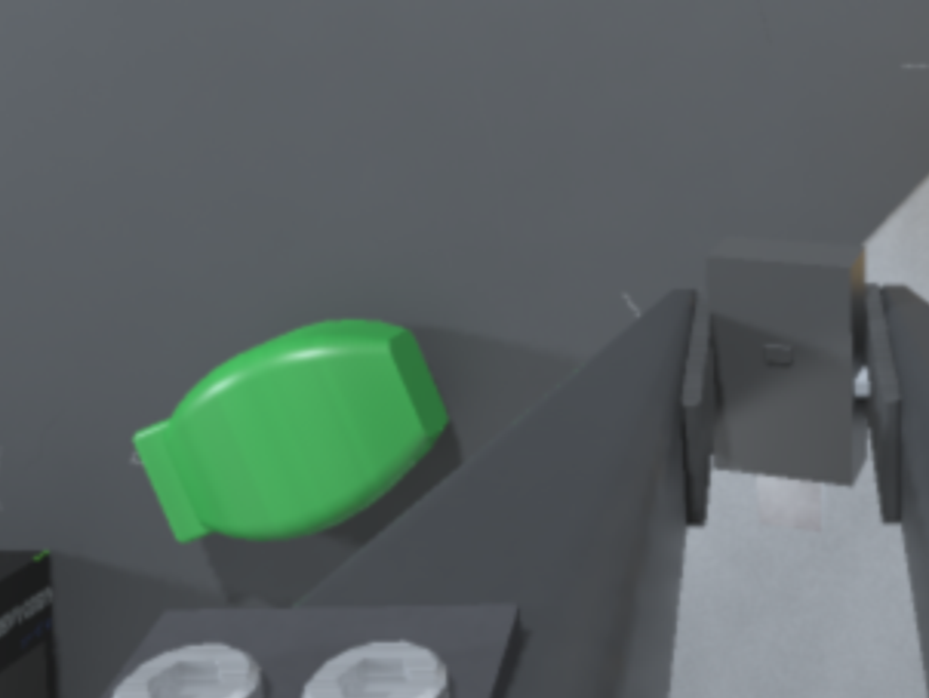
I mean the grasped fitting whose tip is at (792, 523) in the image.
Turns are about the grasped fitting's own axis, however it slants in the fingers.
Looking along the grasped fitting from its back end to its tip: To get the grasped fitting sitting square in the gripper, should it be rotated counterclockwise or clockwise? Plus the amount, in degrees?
17° counterclockwise

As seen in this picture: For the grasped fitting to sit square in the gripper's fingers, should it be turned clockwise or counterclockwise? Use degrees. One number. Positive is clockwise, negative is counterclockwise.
-17

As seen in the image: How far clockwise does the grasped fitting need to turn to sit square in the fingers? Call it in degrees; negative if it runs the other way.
-17
